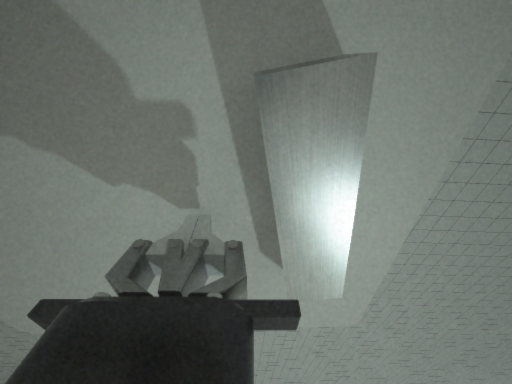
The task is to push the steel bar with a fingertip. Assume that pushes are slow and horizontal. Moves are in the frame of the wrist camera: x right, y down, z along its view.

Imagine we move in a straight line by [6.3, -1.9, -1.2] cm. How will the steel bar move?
It slides, and turns clockwise by about 20° (seen from above).

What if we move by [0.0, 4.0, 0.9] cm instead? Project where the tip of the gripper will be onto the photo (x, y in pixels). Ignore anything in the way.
[205, 288]

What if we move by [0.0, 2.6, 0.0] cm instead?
[201, 272]

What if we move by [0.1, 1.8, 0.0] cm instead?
[202, 258]
